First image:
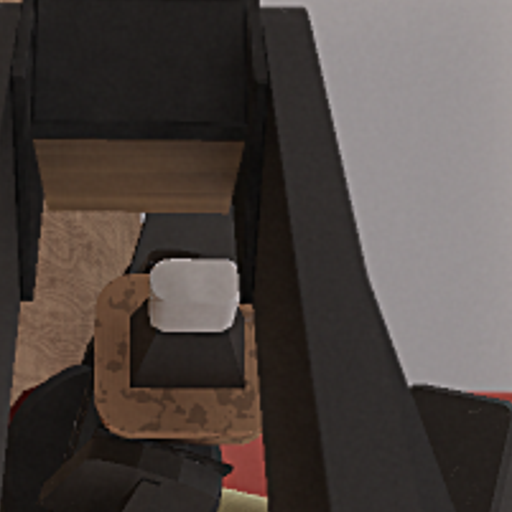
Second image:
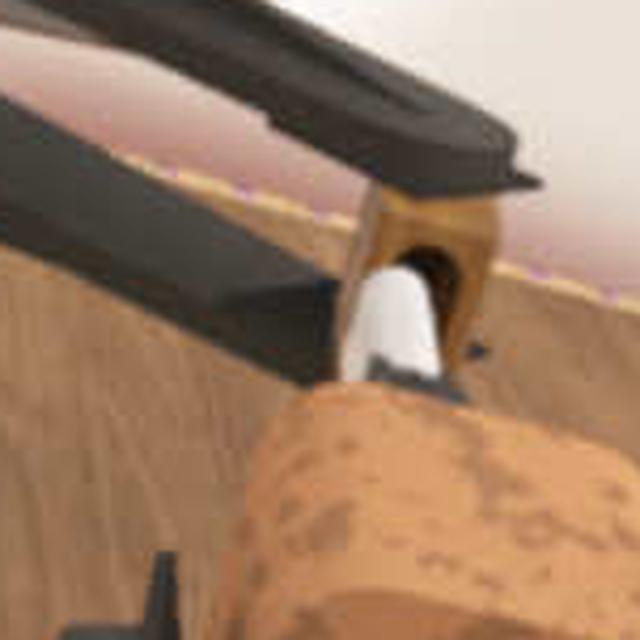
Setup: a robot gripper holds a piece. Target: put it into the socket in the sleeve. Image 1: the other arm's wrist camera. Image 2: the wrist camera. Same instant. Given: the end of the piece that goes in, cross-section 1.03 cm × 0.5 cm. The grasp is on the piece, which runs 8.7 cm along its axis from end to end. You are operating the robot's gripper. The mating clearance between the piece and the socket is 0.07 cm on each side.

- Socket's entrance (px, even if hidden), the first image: [138, 156]
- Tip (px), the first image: [195, 280]
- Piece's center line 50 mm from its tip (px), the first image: [187, 348]
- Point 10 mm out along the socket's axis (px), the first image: [138, 188]
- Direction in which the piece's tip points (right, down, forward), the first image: [-0.01, -0.31, -0.95]
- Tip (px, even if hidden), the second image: [383, 331]
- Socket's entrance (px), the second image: [416, 308]
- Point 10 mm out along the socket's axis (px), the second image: [418, 345]
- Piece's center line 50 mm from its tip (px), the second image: [413, 606]
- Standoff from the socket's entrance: 29 mm
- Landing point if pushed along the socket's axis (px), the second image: [384, 224]
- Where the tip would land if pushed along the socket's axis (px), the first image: [209, 208]

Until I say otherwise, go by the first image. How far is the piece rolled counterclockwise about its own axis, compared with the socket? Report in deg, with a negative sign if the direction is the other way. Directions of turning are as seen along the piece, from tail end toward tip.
0

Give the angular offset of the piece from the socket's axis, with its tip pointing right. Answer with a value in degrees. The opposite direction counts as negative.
-1

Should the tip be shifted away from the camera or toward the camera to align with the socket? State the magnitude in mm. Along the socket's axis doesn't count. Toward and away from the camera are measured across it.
Away, 4 mm

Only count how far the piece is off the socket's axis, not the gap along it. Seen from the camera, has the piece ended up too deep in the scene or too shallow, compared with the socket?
Too shallow

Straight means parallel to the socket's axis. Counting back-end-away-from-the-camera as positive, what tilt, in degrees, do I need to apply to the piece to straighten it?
-2 degrees

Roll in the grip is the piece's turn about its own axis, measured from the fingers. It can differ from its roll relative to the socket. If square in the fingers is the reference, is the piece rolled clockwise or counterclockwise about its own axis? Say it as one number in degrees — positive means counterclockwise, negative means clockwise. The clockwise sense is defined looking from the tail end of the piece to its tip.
-16
